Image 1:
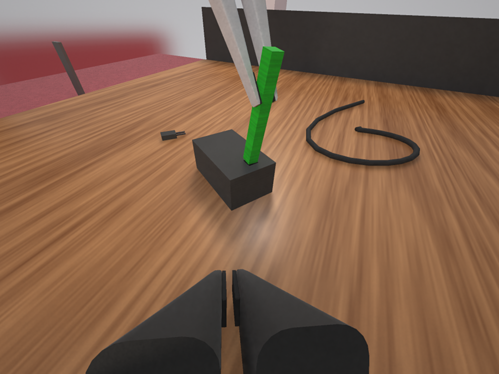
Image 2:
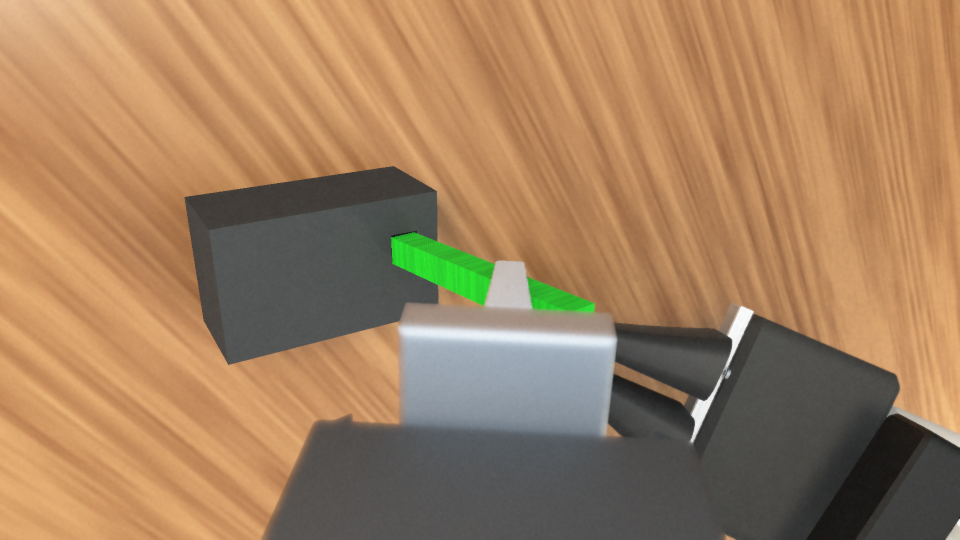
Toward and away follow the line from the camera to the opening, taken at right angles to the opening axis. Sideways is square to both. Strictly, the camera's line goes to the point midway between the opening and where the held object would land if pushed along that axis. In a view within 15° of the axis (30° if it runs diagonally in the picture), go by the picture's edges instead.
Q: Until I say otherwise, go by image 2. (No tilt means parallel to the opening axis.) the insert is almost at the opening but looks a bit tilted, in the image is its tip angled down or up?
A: its tip is angled down.

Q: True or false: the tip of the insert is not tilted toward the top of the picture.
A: True

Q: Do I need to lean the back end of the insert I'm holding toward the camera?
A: Yes.

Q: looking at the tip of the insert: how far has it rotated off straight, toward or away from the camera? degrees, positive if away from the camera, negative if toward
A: -3°
